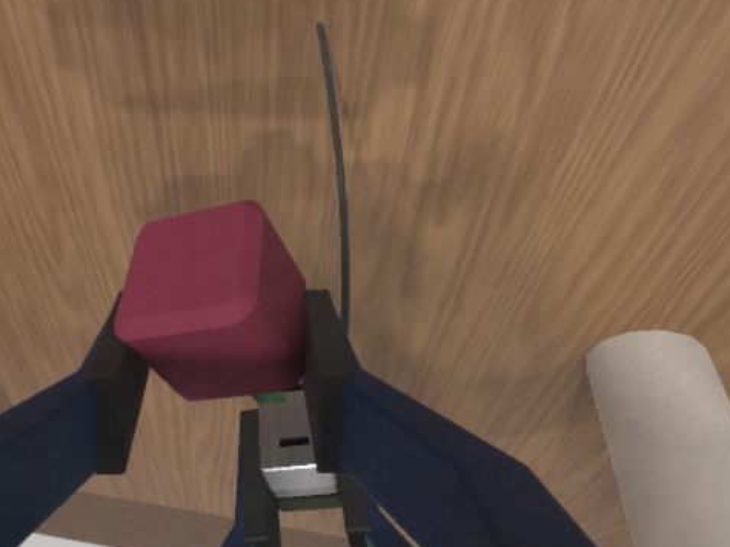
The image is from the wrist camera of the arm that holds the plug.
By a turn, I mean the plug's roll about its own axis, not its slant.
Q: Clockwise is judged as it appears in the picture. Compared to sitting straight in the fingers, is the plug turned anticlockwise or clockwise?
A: Clockwise
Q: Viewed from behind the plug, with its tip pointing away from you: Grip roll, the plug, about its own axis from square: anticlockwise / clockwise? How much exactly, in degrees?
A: Clockwise, 6 degrees
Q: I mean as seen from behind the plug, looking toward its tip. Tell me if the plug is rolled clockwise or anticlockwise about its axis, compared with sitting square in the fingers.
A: Clockwise
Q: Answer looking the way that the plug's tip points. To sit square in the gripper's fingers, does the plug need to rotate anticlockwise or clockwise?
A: Anticlockwise
